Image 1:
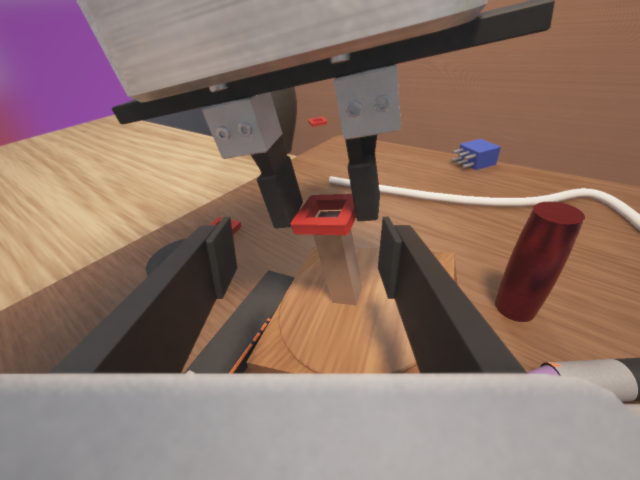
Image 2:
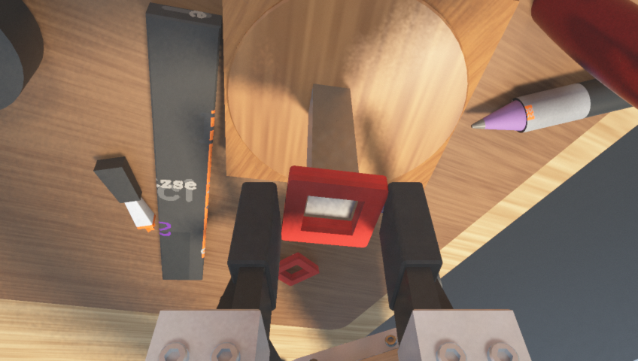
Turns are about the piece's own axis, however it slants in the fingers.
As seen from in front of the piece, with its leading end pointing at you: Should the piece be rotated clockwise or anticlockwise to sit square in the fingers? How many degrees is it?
9° clockwise
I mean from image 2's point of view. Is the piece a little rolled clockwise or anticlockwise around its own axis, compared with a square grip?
clockwise
